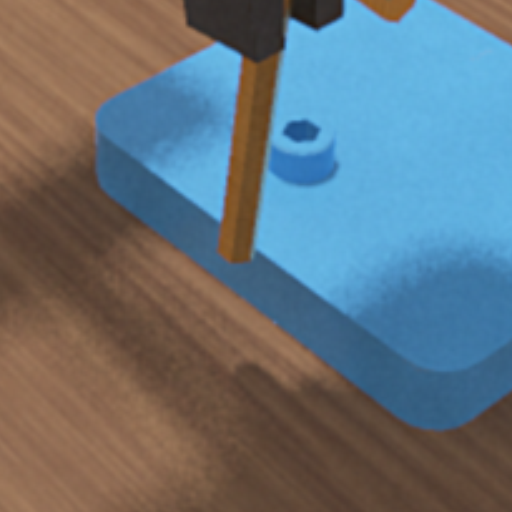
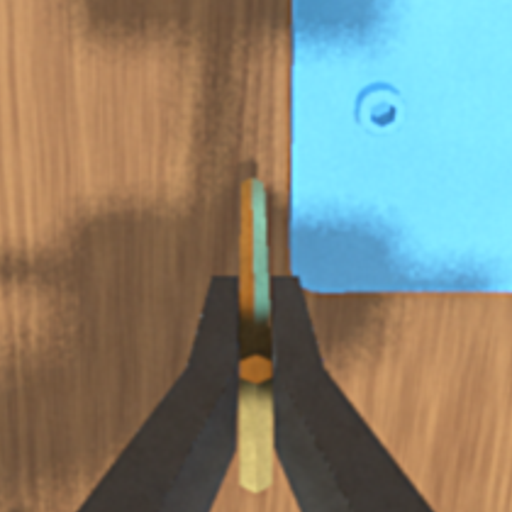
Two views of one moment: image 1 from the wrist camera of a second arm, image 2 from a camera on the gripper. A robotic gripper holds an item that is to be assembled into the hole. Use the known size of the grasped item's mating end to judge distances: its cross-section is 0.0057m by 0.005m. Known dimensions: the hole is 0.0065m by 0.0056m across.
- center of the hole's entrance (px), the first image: [301, 131]
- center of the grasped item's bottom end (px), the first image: [236, 252]
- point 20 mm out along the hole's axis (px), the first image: [307, 25]
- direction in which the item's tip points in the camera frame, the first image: [-0.07, 0.68, 0.73]
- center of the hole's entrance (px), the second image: [383, 114]
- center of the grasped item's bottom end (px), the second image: [252, 187]
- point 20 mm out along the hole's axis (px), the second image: [400, 149]
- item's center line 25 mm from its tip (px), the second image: [253, 255]
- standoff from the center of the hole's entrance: 2.7 mm
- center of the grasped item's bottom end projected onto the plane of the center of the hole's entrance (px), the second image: [252, 182]
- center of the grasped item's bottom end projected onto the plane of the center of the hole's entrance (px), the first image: [236, 266]

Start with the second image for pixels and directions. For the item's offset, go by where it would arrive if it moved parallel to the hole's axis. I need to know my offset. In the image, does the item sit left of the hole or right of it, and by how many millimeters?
Left of it, 31.7 mm

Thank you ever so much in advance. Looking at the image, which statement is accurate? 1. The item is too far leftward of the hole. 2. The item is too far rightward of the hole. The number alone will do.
1

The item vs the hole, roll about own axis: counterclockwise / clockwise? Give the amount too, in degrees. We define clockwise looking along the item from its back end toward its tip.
0 degrees

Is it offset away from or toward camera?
Away

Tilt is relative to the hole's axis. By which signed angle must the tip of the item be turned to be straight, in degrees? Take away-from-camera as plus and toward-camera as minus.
+6°

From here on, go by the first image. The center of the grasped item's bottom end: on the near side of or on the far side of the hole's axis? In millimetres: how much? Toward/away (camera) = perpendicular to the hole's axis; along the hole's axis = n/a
32.0 mm to the near side

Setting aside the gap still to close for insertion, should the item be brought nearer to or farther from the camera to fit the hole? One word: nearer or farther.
farther

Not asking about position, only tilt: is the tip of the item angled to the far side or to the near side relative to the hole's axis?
far side

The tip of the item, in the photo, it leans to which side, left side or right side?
left

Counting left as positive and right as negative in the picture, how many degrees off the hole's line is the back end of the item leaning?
-4°
